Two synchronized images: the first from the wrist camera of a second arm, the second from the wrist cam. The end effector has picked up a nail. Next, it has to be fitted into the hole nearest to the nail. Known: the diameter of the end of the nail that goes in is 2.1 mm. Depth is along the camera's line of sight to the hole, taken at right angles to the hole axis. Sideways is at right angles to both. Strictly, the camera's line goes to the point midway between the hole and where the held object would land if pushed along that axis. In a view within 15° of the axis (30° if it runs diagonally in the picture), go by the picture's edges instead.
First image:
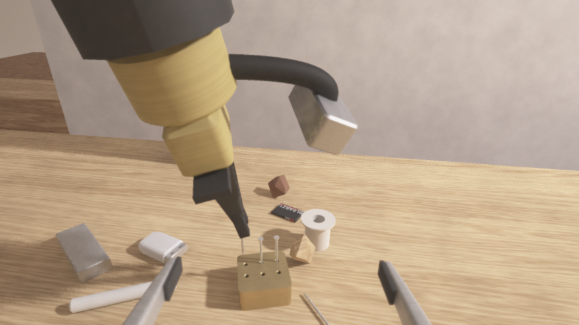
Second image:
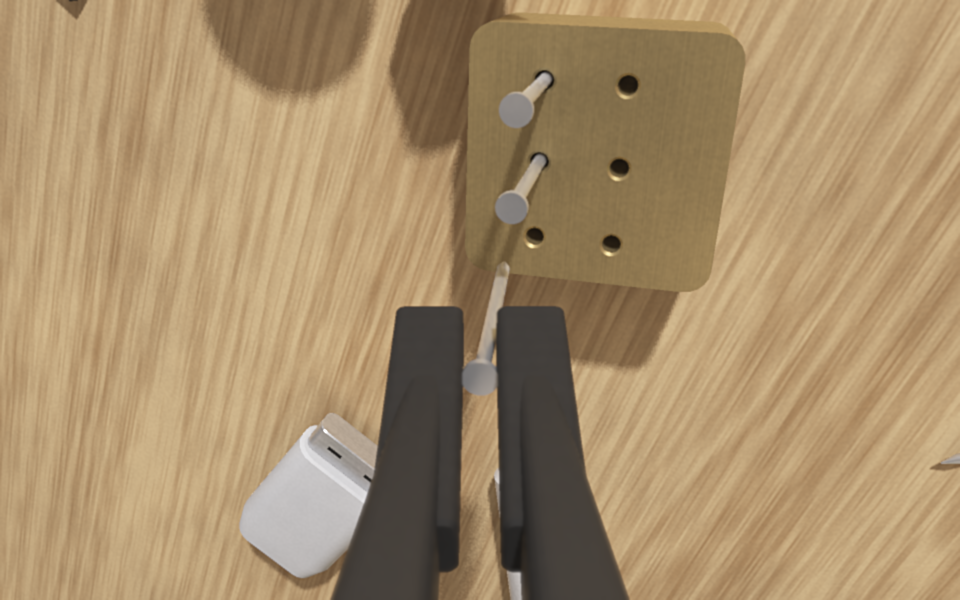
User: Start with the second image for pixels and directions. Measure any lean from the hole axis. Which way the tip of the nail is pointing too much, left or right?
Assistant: It points too much to the left.

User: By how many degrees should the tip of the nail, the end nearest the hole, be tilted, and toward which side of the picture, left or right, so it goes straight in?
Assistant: 6° to the right

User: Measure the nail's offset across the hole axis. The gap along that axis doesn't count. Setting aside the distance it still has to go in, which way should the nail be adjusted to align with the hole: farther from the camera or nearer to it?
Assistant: Nearer

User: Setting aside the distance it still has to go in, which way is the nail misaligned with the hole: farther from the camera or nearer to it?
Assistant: Farther

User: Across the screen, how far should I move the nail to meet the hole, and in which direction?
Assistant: 3 mm to the right

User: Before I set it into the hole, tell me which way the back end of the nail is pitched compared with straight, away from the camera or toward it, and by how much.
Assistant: Toward the camera by 3°

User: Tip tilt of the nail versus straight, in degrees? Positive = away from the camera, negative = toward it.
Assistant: +3°
